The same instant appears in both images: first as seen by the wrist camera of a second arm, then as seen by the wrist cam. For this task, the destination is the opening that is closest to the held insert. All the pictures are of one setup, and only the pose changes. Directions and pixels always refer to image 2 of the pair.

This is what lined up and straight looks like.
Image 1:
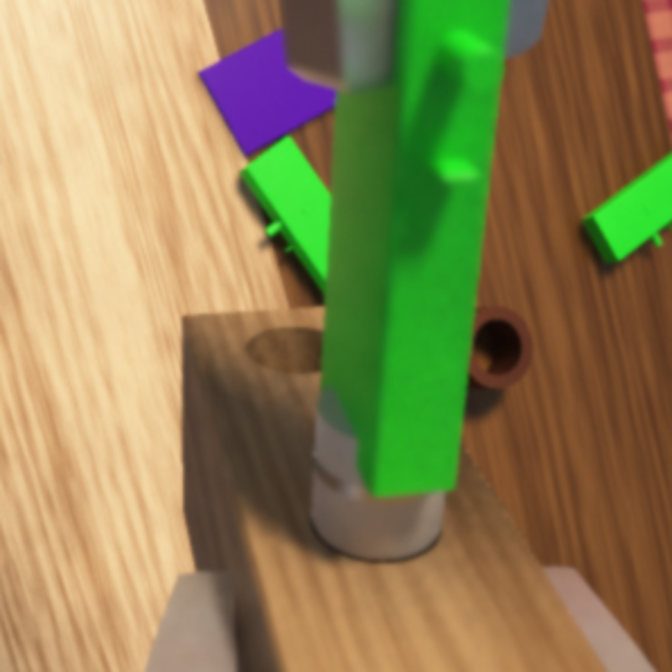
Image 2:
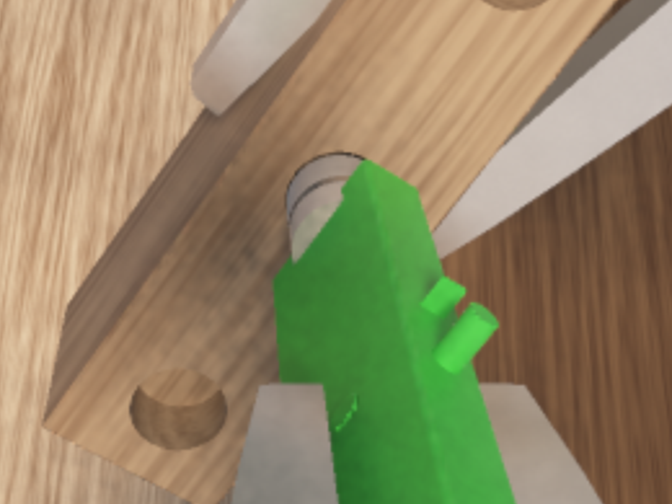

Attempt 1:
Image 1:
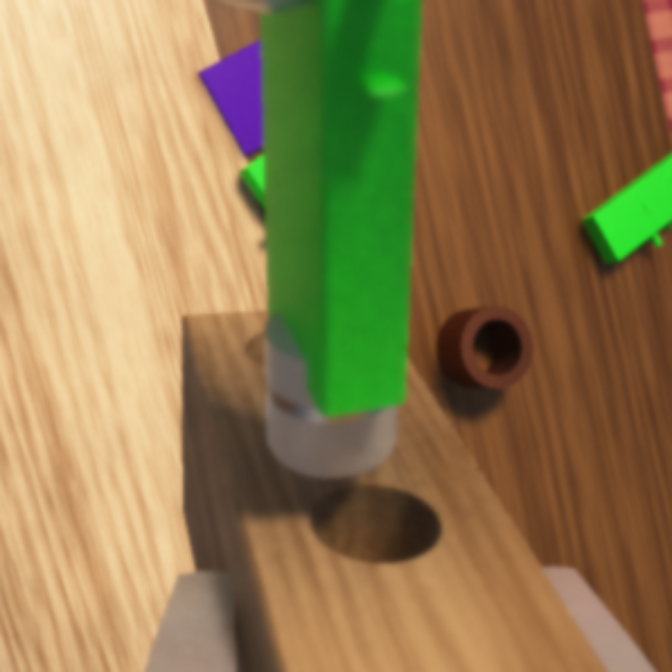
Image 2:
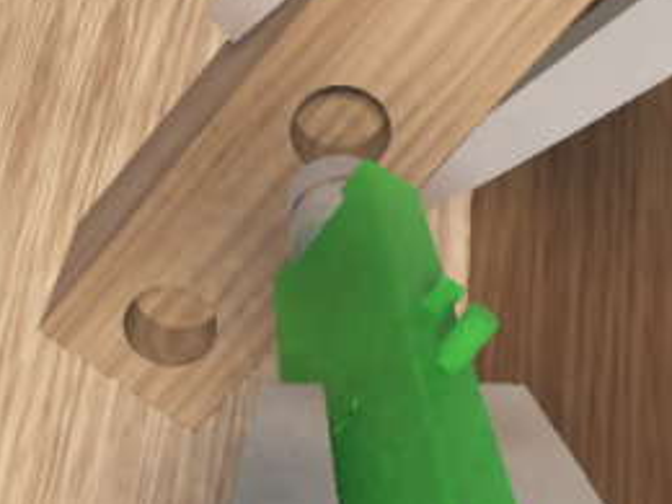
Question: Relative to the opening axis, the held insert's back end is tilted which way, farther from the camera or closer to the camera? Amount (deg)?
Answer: 0 degrees
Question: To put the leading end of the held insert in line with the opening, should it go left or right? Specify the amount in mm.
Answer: right, 0.5 mm
